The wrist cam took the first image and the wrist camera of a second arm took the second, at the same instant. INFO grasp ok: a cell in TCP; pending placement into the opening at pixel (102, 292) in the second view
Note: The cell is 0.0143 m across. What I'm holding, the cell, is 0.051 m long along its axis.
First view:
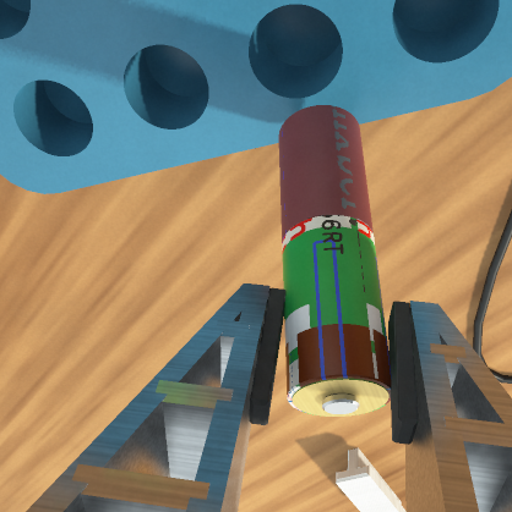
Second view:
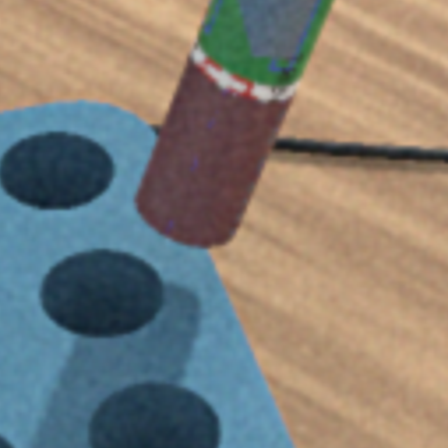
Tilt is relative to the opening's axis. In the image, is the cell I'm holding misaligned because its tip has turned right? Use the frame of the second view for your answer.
No

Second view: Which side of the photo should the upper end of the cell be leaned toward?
The left.

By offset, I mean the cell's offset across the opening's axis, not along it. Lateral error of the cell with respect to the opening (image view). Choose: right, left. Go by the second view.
Right

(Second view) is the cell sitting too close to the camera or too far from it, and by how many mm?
too far from the camera, 5.2 mm

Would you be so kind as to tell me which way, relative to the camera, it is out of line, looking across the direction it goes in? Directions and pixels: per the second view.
Away from the camera

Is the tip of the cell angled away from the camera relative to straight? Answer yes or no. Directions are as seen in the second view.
no

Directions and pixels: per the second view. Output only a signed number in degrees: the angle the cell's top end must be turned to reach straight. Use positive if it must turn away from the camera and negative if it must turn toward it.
-7
